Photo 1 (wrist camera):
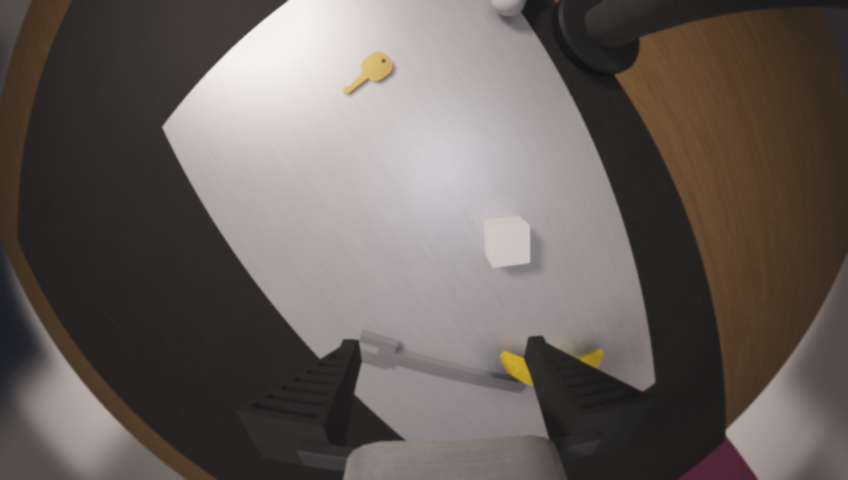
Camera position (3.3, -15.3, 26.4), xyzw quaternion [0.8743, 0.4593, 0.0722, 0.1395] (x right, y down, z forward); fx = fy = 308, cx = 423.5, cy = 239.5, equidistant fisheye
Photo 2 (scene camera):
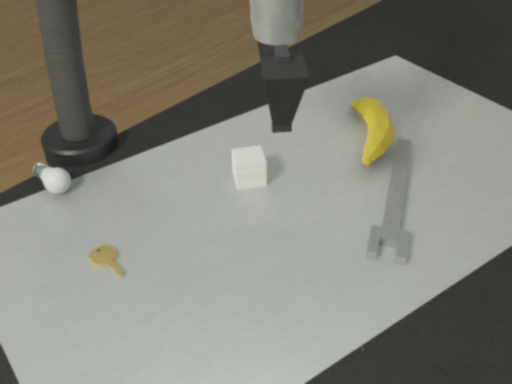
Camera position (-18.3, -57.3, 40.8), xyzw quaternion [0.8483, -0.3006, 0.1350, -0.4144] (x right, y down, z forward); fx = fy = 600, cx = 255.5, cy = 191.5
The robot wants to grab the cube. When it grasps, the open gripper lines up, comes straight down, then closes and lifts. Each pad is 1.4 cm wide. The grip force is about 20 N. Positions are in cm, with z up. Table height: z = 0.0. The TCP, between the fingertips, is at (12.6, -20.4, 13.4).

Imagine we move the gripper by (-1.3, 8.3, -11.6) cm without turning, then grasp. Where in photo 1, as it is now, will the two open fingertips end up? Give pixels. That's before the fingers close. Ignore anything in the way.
(457, 202) and (558, 204)

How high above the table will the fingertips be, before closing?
1.8 cm

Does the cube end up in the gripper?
No.

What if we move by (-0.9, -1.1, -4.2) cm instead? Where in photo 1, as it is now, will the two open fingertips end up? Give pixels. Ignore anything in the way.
(351, 308) and (487, 308)

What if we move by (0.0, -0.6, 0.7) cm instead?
(349, 363) and (518, 361)

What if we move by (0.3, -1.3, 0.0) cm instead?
(347, 363) and (507, 362)

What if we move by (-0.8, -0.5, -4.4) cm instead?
(359, 305) and (495, 304)

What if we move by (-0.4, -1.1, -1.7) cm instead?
(347, 337) and (498, 336)

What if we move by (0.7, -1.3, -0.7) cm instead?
(353, 360) and (507, 358)

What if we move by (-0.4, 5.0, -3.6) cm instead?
(432, 272) and (572, 268)

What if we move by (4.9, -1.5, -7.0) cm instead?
(401, 344) and (510, 342)
